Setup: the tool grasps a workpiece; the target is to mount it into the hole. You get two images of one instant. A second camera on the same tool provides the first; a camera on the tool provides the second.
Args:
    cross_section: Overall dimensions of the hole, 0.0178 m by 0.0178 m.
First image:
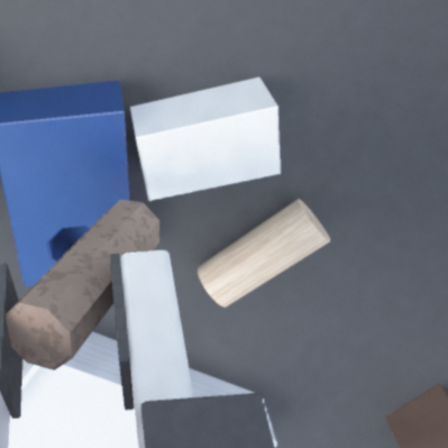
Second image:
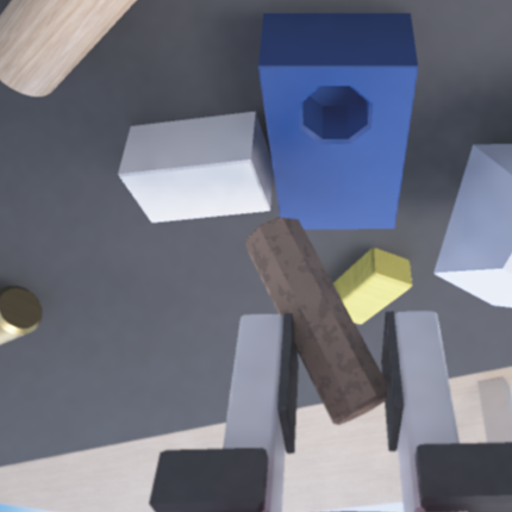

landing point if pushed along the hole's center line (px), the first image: (128, 186)
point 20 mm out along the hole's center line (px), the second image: (336, 171)

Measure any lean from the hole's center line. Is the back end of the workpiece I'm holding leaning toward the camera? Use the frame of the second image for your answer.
No.
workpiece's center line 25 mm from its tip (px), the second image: (309, 306)
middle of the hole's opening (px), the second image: (335, 116)
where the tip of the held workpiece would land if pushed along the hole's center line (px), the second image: (275, 178)

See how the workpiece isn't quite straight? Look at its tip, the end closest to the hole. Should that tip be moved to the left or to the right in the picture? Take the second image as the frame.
Right

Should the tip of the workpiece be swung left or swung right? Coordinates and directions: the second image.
It should be swung right.
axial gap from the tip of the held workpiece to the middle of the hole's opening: 20.8 mm
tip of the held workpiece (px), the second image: (271, 233)
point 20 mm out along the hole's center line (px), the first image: (77, 289)

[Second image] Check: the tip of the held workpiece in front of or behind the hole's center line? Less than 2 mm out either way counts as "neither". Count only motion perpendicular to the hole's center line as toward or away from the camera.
behind
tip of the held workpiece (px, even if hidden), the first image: (133, 225)
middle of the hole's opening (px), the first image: (76, 249)
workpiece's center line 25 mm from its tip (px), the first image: (97, 267)

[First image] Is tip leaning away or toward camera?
away

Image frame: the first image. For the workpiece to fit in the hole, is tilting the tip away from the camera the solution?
No

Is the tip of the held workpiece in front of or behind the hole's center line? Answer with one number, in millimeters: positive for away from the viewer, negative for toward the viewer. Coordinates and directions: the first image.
-24.1
